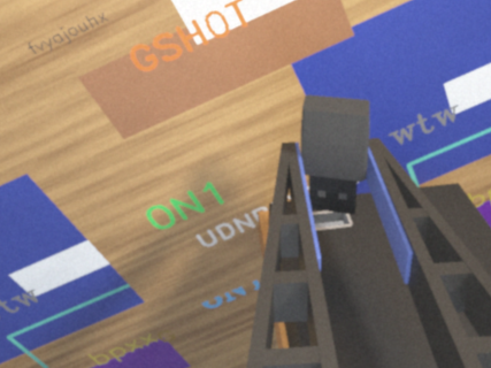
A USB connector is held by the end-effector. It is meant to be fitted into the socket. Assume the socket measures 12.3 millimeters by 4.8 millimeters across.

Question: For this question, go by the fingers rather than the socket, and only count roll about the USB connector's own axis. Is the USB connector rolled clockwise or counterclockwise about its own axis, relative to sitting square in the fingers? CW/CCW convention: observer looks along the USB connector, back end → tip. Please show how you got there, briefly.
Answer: Across its tip, its midline runs from [309, 203] to [355, 209]
Square in the fingers, that would run from [309, 207] to [354, 204]
So it's rolled about 15° clockwise
Answer: Clockwise
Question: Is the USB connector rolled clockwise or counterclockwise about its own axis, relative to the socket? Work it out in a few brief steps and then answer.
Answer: Across its tip, its midline runs from [309, 203] to [355, 209]
Matched to the socket, that would run from [309, 208] to [354, 203]
So it's rolled about 20° clockwise
Answer: Clockwise
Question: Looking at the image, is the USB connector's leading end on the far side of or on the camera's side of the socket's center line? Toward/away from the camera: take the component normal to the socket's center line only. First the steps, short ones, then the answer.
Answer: Tip at [332, 206], socket at [326, 219]
Gap along the axis ≈ 12.0 mm
Pushed straight in, it lands at [329, 238]
Its miss has a component of 18.2 px towards the camera
Scale that way ≈ 2.84 px/mm
Offset = 18.2 / 2.84 = 6.4 mm
Answer: Camera's side
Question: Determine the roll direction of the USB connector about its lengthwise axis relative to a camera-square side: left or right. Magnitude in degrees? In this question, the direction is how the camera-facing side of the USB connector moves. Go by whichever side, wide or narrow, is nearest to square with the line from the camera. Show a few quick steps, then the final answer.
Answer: Across its tip, its midline runs from [309, 203] to [355, 209]
Square to the camera, that would run from [309, 203] to [355, 208]
So it's rolled about 2° left
Answer: Left, 2 degrees
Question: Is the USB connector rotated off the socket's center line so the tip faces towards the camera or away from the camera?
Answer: Towards
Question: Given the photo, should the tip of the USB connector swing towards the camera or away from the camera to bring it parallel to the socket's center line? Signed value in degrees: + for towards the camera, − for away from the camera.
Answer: -2
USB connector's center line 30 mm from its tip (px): [336, 108]
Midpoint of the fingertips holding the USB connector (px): [330, 153]
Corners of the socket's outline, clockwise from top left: [303, 215], [344, 211], [349, 224], [307, 228]
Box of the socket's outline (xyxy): [303, 211, 349, 228]
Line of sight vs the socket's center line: 43 degrees
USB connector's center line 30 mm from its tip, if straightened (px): [340, 111]
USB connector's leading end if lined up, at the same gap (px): [329, 188]
